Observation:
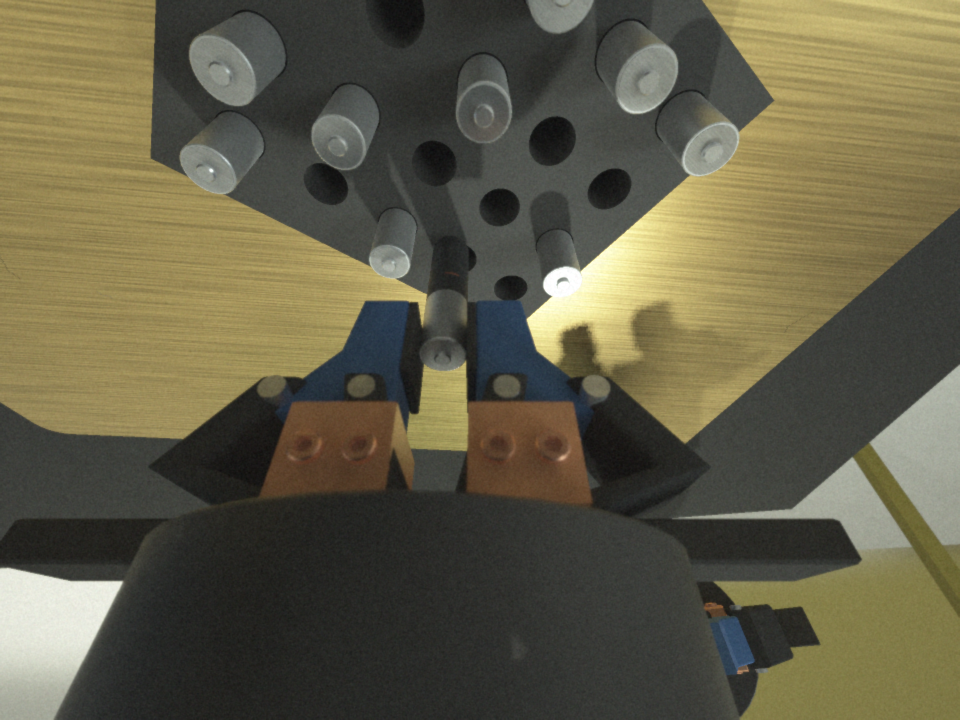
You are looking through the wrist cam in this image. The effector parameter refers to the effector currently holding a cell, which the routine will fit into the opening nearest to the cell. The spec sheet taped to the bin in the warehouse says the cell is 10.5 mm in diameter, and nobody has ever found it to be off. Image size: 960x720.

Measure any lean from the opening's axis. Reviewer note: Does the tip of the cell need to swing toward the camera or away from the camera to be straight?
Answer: The tip needs to swing 5.9° toward the camera.
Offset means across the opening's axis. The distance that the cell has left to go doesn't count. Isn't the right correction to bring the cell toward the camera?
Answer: No
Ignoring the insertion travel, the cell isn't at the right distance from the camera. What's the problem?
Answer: It's too close to the camera.
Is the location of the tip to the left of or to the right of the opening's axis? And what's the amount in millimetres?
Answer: left, 2.4 mm
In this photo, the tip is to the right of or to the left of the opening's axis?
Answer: left
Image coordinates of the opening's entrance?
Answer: (458, 259)
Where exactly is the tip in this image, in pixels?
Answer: (451, 251)
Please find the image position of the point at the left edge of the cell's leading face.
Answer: (434, 250)
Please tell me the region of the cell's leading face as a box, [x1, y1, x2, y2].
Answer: [434, 235, 467, 266]
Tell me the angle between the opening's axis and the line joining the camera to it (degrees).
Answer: 36.6°
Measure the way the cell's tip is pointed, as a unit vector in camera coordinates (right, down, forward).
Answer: [0.00, -0.71, 0.71]
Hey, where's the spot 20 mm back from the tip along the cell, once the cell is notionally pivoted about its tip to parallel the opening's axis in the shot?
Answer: (448, 297)
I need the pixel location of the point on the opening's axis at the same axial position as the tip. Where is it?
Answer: (458, 263)
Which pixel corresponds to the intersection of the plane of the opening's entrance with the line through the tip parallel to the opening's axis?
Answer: (451, 247)
